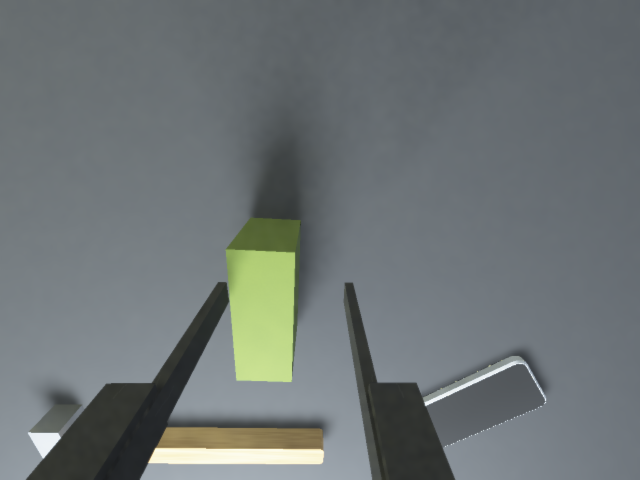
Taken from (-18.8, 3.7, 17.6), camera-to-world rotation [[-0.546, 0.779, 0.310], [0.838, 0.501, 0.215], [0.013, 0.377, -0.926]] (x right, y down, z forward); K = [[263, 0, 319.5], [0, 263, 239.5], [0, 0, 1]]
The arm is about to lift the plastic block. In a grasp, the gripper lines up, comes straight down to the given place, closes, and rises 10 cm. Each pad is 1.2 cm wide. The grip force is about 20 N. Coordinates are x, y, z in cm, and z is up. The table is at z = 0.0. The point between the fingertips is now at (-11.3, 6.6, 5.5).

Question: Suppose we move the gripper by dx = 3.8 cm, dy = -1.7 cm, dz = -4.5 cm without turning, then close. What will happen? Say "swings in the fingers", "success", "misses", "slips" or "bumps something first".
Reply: bumps something first

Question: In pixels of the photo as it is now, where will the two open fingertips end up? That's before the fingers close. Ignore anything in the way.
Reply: (203, 283) and (288, 283)

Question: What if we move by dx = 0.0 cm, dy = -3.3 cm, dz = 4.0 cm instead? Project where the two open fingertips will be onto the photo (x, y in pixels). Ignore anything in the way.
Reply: (114, 310) and (282, 310)

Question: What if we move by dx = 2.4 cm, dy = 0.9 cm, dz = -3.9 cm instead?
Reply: (242, 290) and (329, 290)

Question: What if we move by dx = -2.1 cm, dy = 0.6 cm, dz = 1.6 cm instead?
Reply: (249, 283) and (383, 284)

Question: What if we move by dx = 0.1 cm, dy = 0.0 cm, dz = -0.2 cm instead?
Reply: (228, 290) and (342, 290)

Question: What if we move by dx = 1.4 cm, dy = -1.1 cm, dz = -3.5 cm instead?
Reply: (220, 268) and (313, 269)

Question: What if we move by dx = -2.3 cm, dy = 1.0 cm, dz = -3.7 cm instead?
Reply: (275, 241) and (370, 241)
